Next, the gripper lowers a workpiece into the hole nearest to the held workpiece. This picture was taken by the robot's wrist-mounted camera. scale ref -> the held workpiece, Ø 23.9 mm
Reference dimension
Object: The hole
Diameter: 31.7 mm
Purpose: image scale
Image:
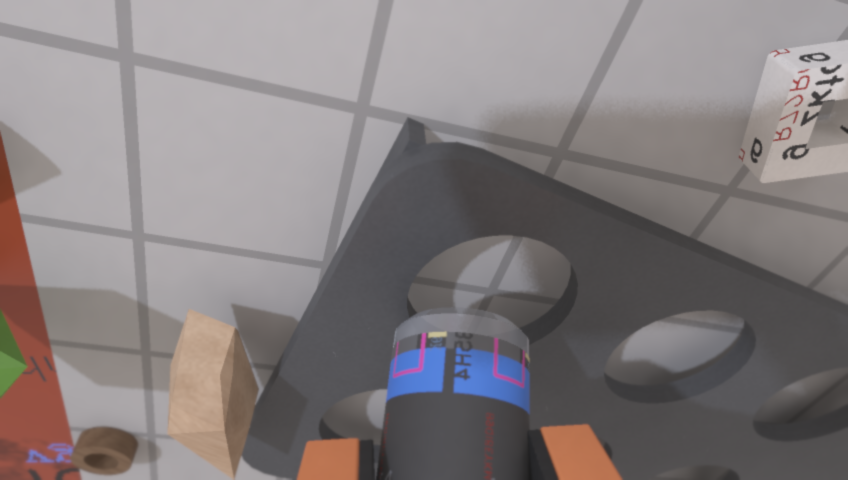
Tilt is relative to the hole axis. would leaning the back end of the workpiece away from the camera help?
no

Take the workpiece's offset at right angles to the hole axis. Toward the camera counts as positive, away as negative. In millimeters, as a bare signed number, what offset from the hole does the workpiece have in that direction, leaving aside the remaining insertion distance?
-0.8

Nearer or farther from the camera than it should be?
farther

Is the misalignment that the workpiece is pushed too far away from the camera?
Yes

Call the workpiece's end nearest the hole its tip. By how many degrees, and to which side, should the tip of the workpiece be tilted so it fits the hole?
12° to the left

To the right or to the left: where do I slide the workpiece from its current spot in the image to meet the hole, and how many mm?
To the right, 6.4 mm
